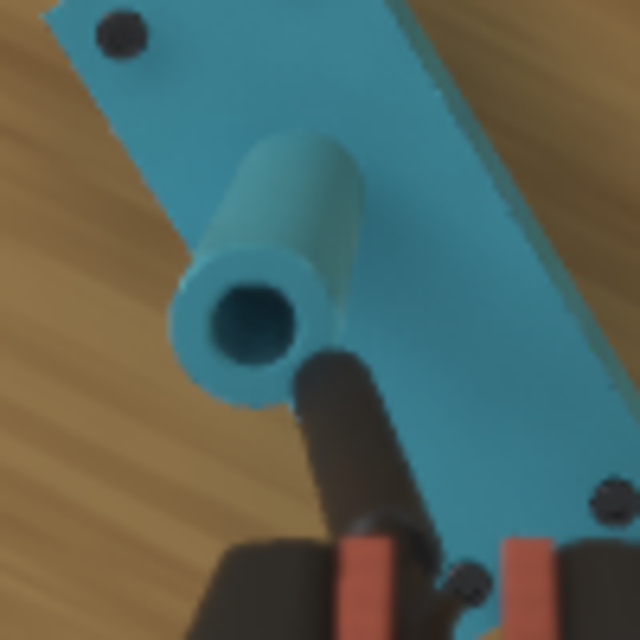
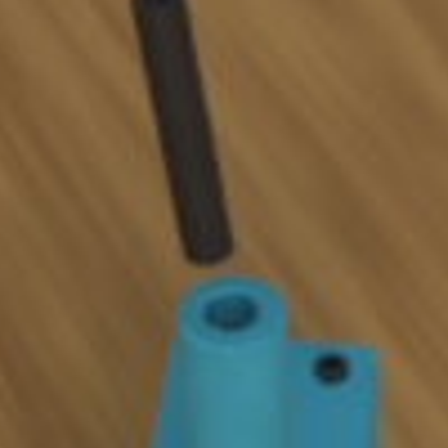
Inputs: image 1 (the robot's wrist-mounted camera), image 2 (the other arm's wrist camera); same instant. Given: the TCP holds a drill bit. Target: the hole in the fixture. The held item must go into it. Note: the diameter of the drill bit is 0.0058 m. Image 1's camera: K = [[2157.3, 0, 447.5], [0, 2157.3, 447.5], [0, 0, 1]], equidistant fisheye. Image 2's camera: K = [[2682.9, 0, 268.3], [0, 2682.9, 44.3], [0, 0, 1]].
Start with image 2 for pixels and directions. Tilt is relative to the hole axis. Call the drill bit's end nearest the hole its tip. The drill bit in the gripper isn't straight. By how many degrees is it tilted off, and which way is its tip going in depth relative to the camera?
5°, tip toward the camera

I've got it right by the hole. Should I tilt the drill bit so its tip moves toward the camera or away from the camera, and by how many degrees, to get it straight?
Tip away from the camera, 5°

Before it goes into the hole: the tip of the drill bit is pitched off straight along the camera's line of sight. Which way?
Toward the lens

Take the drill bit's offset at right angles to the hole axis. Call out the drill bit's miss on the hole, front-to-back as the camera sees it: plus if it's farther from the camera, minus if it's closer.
+6 mm

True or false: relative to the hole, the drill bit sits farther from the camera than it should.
True

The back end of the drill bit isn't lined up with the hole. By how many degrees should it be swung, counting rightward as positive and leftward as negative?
+6°

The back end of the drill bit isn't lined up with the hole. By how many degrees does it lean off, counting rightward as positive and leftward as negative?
-6°

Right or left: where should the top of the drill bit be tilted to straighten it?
right

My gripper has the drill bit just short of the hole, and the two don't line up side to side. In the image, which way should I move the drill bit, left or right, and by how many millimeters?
Right, 2 mm

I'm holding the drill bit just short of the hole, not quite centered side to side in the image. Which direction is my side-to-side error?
Leftward.
